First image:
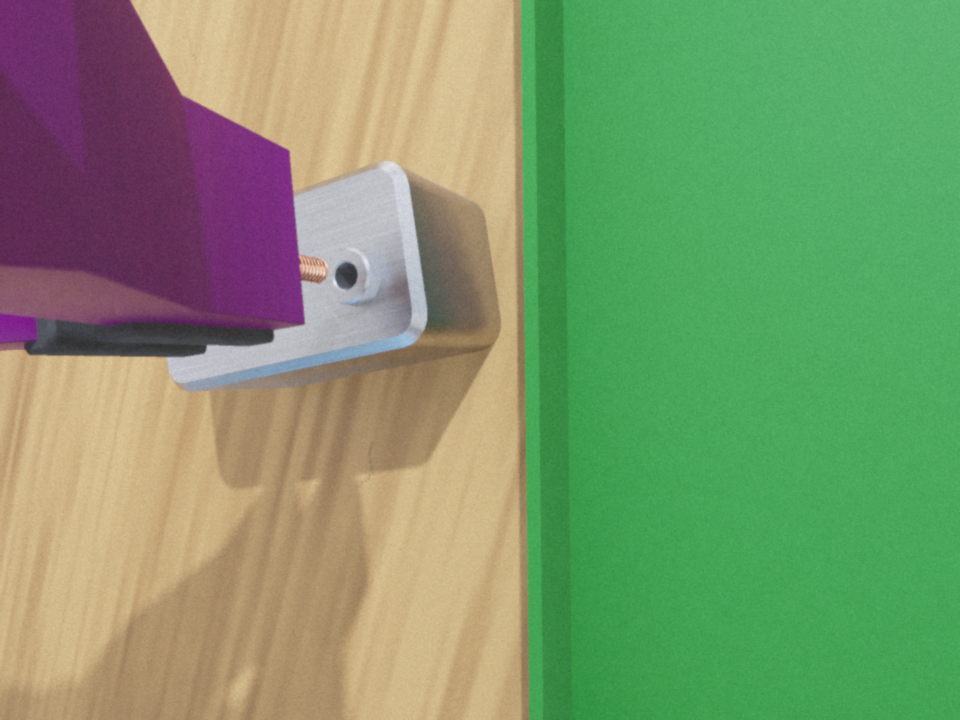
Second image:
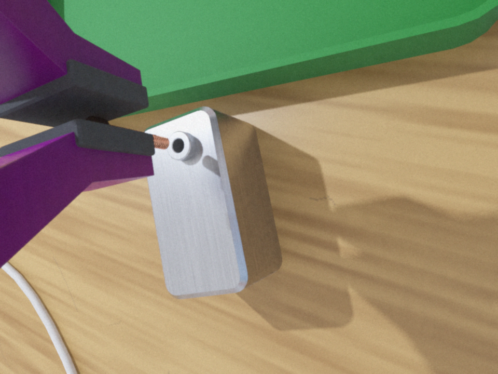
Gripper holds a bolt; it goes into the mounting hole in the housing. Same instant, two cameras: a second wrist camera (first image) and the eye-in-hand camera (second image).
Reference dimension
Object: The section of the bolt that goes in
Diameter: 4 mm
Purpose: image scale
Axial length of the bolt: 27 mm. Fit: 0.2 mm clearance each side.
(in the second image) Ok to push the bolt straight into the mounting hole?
Yes. It's lined up and straight, so slide it straight in.
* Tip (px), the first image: (318,271)
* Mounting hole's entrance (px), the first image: (345,275)
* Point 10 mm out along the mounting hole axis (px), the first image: (304,268)
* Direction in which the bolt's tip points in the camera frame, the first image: [0.42, 0.00, 0.91]
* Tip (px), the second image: (164,143)
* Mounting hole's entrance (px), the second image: (177,145)
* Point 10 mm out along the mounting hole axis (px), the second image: (156,141)
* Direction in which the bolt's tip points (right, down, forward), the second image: [0.43, 0.01, 0.90]
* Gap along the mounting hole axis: 6.5 mm
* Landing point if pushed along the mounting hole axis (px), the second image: (178,145)
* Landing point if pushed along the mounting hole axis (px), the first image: (344,276)
